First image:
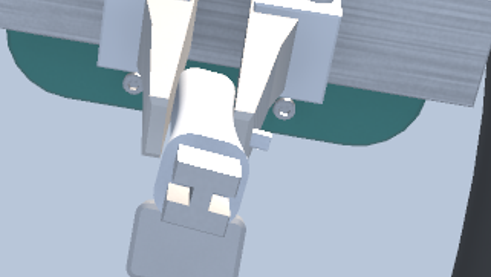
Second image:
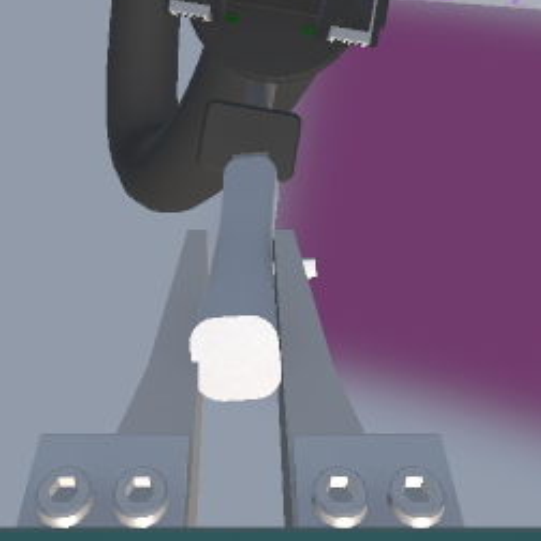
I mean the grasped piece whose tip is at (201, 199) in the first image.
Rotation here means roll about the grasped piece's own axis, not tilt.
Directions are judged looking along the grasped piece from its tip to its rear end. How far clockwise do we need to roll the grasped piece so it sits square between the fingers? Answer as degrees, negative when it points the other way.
-6
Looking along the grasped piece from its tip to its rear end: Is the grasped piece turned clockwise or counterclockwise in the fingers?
clockwise
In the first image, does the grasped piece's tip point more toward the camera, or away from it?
toward
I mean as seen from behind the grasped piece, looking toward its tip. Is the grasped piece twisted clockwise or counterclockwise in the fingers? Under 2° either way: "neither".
counterclockwise
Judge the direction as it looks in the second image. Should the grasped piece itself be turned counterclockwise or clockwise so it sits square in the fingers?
clockwise
